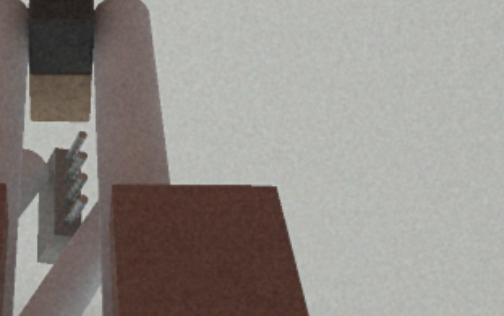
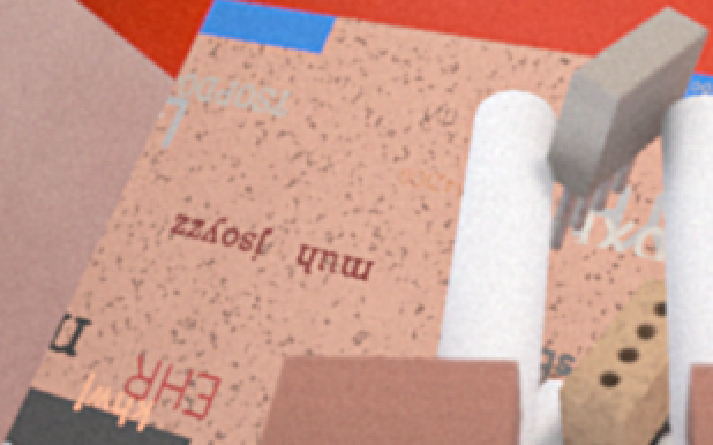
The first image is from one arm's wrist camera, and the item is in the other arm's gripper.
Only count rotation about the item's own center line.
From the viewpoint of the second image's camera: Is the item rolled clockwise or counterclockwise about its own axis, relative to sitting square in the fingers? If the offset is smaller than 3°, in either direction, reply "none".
Clockwise
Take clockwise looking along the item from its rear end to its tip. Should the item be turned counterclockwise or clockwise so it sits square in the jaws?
Counterclockwise
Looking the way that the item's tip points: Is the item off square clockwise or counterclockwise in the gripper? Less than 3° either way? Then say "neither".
Clockwise
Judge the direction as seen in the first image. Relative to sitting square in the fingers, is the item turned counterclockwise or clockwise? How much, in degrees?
31° counterclockwise
